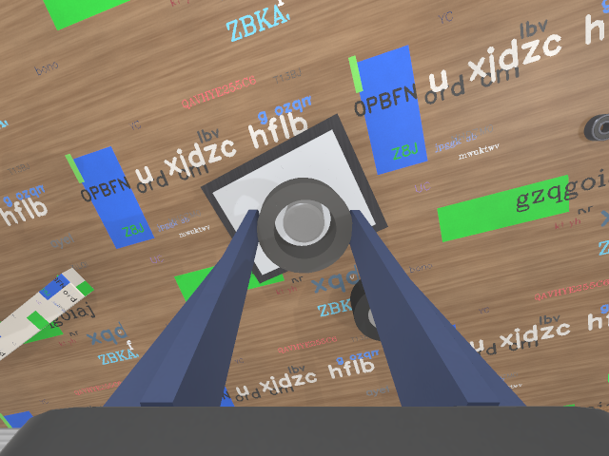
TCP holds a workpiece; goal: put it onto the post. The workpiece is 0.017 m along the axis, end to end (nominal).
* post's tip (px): [303, 224]
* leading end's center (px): [302, 220]
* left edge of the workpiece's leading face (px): [259, 216]
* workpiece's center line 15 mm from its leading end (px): [304, 229]
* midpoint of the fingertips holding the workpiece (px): [303, 220]
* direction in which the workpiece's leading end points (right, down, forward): [-0.05, -0.28, 0.96]
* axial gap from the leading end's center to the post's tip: 8.5 mm
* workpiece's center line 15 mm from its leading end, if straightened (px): [301, 229]
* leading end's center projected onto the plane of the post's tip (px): [303, 215]

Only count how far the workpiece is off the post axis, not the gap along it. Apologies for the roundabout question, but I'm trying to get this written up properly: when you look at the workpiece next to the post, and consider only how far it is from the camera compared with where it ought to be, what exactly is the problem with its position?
It's too close to the camera

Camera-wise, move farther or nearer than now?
Farther

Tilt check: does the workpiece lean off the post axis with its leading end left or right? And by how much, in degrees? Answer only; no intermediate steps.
left, 6°

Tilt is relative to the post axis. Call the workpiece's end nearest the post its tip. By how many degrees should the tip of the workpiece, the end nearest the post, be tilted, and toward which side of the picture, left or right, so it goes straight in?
6° to the right
